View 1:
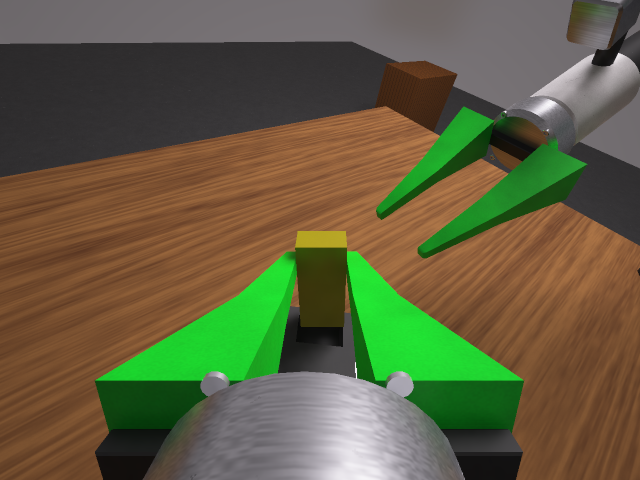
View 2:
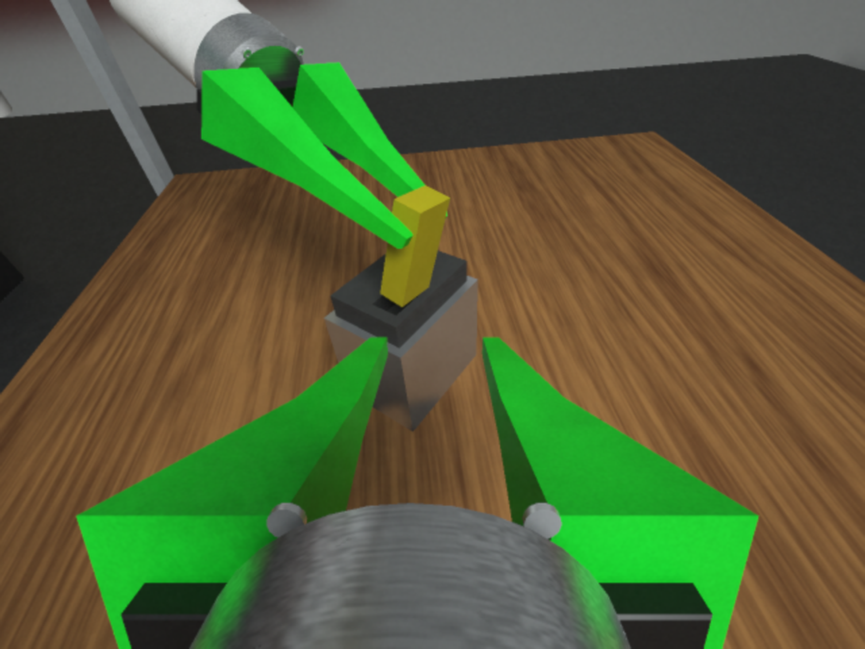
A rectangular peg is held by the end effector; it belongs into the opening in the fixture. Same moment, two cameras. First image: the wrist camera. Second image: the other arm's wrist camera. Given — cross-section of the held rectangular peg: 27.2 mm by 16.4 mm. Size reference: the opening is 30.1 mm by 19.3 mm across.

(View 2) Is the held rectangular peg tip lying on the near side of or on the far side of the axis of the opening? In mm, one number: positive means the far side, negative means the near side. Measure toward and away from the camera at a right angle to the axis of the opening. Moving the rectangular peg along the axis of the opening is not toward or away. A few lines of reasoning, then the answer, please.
View 2: tip at (405, 290), opening at (399, 296)
View 1: tip at (322, 317), opening at (320, 330)
Let g be the gap along the axis, d the offset away from view 2's camera, and s the offset to the right in view 2
s ≈ 4.0 mm
In view 2 it looks 3.0 mm out along the axis: 0.77 g + 0.64 d - 0.01 s = 3.0
In view 1 it looks 8.4 mm out along the axis: 0.5 g - 0.71 d + 0.5 s = 8.4
Solving: g = 7.2 mm, d = -3.9 mm
Answer: -3.9

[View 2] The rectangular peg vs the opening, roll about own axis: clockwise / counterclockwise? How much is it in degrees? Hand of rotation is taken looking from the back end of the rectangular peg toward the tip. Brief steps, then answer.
Across its tip, its midline runs from (394, 283) to (416, 296)
Matched to the opening, that would run from (394, 283) to (415, 296)
So it's rolled about 1° counterclockwise
Answer: counterclockwise, 1 degree

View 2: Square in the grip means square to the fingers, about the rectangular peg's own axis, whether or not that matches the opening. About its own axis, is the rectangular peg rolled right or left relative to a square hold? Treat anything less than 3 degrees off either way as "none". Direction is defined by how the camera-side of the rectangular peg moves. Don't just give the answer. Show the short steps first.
Across its tip, its midline runs from (394, 283) to (416, 296)
Square in the fingers, that would run from (394, 283) to (416, 296)
So it's rolled about 0°
Answer: none

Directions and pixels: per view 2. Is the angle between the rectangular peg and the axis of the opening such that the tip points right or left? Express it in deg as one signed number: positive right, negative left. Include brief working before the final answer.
Tip at (405, 290)
50 mm back along its center line: (419, 217)
If it were straight, that would be at (395, 216)
The difference has a component of 23.8 px right
At about 1.91 px/mm, that's 23.8 / 1.91 = 12.5 mm
Its back end leans asin(12.5 / 50) = 14° that way, so its tip points left
Answer: -14

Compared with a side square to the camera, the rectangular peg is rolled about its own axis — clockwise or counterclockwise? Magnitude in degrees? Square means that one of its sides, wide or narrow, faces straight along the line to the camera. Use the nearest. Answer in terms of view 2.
clockwise, 30 degrees
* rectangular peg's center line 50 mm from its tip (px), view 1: (321, 254)
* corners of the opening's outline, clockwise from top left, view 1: (299, 314), (343, 320), (343, 346), (295, 341)
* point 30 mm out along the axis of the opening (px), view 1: (327, 305)
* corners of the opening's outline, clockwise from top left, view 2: (371, 304), (402, 278), (426, 288), (396, 315)
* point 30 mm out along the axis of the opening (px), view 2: (393, 256)
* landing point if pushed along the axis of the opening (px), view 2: (406, 299)
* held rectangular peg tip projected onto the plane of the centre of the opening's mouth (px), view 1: (321, 322)
